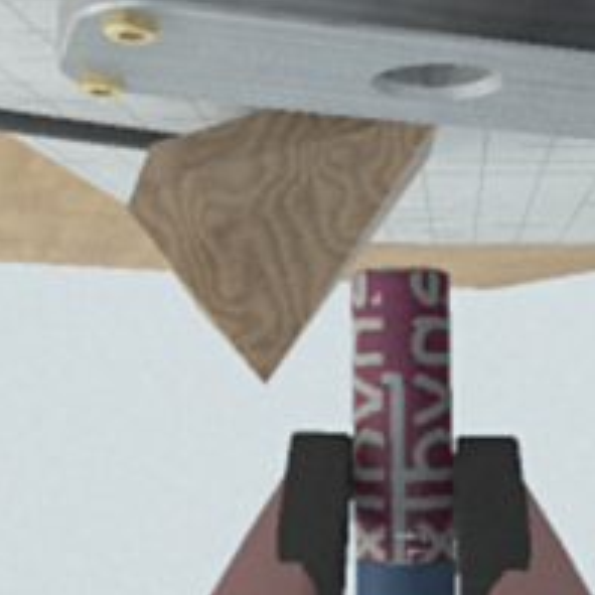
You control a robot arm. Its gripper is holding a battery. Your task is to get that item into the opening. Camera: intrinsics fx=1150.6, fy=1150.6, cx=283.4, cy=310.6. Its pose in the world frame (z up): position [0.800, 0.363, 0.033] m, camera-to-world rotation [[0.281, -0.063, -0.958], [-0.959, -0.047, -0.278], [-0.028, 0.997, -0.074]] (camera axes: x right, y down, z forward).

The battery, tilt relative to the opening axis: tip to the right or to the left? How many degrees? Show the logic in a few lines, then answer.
Tip at [399, 271]
30 mm back along its center line: [404, 558]
If it were straight, that would be at [394, 558]
The difference has a component of 10.6 px to the right
At about 9.65 px/mm, that's 10.6 / 9.65 = 1.1 mm
Its back end leans asin(1.1 / 30) = 2° that way, so its tip points to the left
Answer: 2° left
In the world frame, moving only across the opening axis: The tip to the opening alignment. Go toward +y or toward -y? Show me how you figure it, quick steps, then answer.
Move to the right ≈ 3.6 mm, along [0.39, -0.92, 0.00]
Move away from the viewer ≈ 4.0 mm, along [-0.92, -0.39, 0.00]
y: 3.6 × -0.92 + 4.0 × -0.39 = -4.9 mm
Answer: -y
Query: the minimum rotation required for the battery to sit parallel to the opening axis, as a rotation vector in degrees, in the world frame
[-2, 0, 0]
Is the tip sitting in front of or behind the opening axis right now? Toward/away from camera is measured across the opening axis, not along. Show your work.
Tip at [399, 271], opening at [436, 83]
Gap along the axis ≈ 21.5 mm
Pushed straight in, it lands at [404, 72]
Its miss has a component of 10.2 px toward the viewer
Scale that way ≈ 2.55 px/mm
Offset = 10.2 / 2.55 = 4.0 mm
Answer: in front
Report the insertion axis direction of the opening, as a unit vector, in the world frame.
[0.00, 0.00, -1.00]
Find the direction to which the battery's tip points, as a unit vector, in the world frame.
[0.00, 0.04, -1.00]
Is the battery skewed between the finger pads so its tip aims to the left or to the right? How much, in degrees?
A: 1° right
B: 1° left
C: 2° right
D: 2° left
D
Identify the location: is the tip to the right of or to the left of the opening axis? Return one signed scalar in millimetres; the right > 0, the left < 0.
-3.6
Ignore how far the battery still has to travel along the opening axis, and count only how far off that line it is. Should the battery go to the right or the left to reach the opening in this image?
The right
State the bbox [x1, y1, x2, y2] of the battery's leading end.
[352, 266, 447, 276]
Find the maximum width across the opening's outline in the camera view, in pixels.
112
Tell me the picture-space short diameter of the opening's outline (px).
30
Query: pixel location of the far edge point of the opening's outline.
[435, 97]
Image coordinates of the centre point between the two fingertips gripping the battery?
[403, 458]
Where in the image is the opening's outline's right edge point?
[493, 82]
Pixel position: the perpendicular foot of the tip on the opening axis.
[433, 276]
